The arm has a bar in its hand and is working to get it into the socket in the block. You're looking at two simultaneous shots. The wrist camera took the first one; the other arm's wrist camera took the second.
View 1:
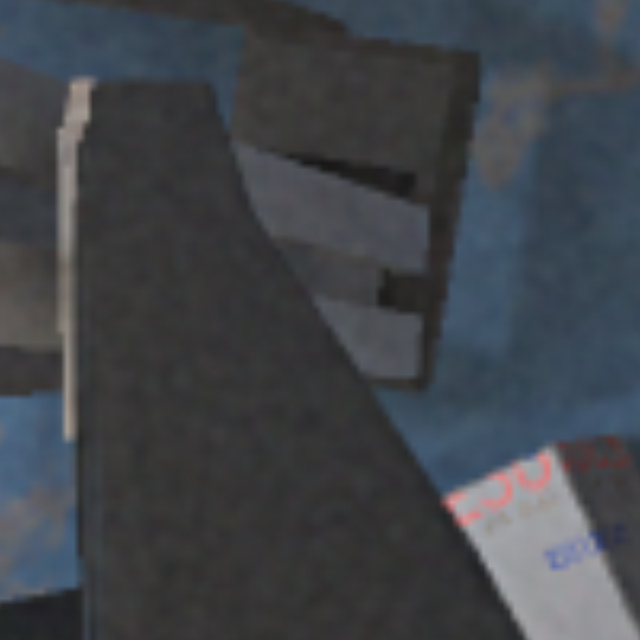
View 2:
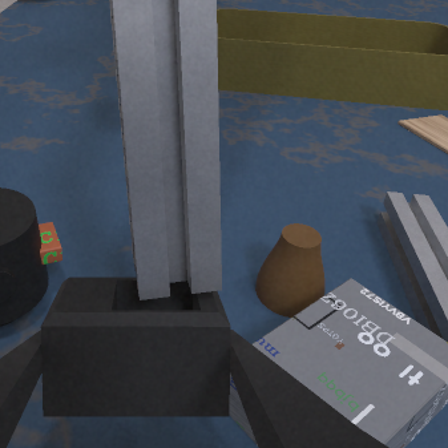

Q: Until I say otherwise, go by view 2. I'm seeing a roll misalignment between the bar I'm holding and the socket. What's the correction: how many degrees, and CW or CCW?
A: 6° CW
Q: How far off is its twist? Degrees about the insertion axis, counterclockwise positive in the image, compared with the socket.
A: +6
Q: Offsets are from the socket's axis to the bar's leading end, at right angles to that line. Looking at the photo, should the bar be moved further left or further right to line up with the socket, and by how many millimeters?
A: Further left, 4.8 mm
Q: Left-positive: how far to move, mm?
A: 4.8 mm
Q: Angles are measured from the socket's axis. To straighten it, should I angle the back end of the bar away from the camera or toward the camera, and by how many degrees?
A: Away from the camera, 15 degrees
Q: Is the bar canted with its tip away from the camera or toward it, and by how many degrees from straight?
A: Tip away from the camera, 15°
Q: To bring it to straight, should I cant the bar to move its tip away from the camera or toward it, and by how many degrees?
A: Tip toward the camera, 15°
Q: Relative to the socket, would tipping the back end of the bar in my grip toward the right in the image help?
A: Yes
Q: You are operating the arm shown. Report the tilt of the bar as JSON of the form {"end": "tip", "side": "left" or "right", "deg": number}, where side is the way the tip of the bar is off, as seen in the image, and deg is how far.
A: {"end": "tip", "side": "right", "deg": 3}
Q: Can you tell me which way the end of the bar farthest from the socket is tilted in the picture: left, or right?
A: Left
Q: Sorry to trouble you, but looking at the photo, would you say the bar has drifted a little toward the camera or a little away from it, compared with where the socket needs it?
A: away
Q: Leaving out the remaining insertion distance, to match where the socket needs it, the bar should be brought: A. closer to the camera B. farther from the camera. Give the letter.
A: A
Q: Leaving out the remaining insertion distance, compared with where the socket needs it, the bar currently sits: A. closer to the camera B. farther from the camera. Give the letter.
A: B
